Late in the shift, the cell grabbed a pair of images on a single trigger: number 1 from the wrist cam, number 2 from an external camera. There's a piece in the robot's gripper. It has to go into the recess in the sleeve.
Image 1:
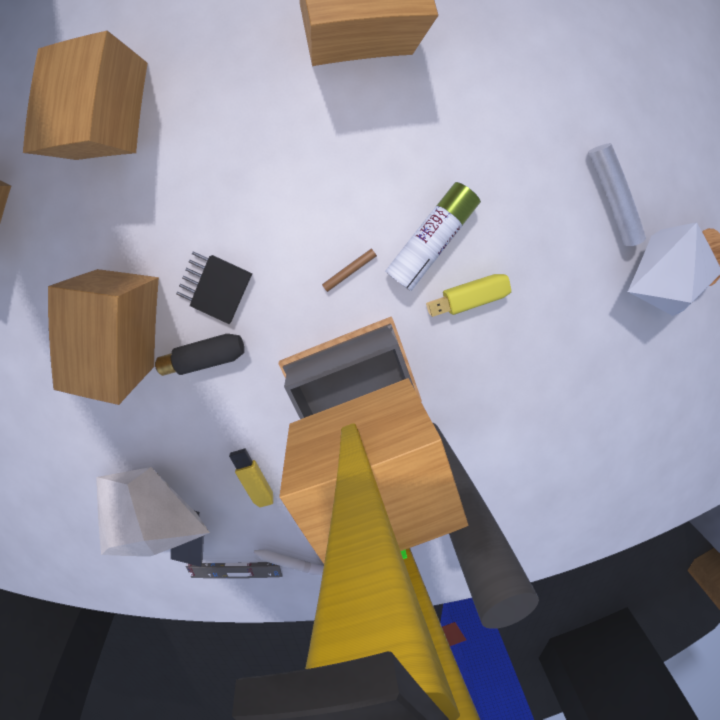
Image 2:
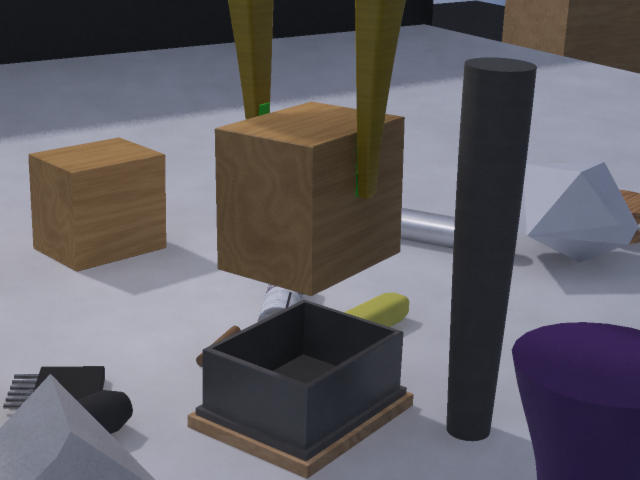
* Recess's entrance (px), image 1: (357, 405)
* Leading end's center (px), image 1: (365, 439)
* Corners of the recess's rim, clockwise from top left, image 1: (290, 389), (394, 348), (419, 418), (323, 454)
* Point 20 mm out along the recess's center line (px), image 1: (361, 423)
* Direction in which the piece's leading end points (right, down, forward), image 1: [-0.09, -0.33, 0.94]
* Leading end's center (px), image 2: (310, 261)
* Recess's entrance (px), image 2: (305, 339)
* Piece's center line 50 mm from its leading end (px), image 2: (311, 132)
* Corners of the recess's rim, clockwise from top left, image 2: (211, 348), (304, 302), (395, 331), (306, 383)
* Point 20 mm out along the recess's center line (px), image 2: (307, 292)
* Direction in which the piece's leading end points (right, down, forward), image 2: [-0.01, 0.95, 0.32]
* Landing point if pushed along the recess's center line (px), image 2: (308, 340)
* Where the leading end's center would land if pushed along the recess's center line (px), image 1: (358, 407)
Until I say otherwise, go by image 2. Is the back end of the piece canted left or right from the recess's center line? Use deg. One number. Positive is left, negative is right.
+1
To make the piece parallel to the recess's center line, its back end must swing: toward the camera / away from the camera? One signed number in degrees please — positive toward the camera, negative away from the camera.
+1
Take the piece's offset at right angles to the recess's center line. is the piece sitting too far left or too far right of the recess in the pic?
too far right
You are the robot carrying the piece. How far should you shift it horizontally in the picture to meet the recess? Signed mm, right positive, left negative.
-1.1 mm
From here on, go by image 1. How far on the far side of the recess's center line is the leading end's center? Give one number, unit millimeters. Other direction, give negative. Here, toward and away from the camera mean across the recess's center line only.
+1.4
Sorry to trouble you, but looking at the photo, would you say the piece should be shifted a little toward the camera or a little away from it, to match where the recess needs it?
toward
